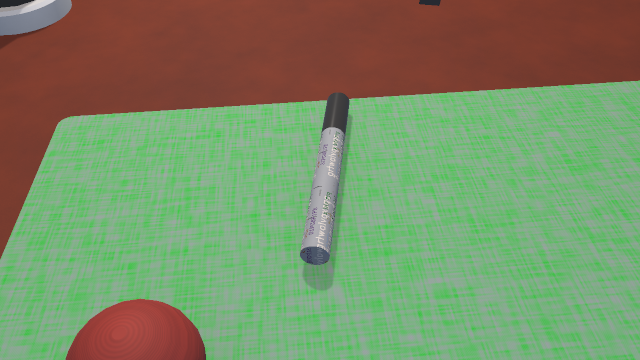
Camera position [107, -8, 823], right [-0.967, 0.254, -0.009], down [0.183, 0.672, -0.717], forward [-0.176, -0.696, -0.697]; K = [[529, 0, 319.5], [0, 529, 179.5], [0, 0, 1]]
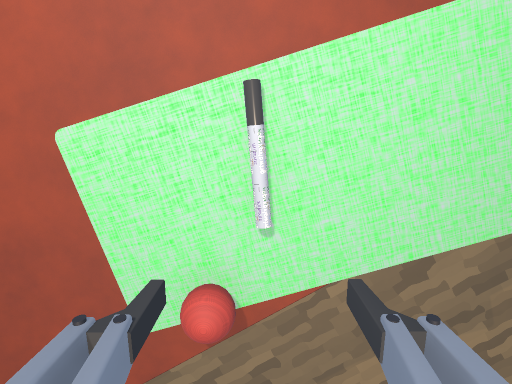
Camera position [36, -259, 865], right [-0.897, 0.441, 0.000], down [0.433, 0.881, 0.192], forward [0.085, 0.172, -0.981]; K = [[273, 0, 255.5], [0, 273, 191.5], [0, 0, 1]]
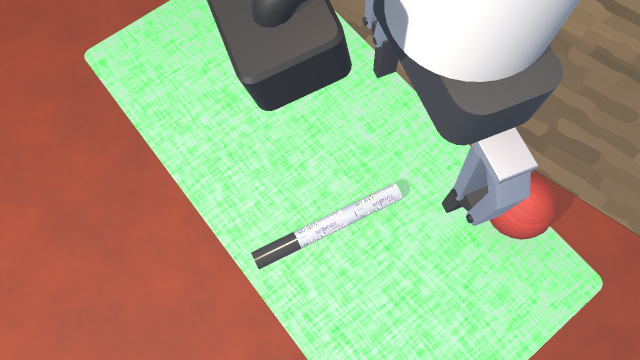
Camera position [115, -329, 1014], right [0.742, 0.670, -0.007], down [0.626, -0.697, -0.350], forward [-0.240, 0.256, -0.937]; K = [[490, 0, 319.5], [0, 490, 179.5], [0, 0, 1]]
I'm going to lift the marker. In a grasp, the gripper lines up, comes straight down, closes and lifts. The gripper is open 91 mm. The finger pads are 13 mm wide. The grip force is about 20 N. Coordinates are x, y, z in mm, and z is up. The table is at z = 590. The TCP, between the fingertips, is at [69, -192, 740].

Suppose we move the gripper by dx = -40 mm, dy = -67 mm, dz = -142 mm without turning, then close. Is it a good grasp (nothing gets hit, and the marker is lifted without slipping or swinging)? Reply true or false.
true
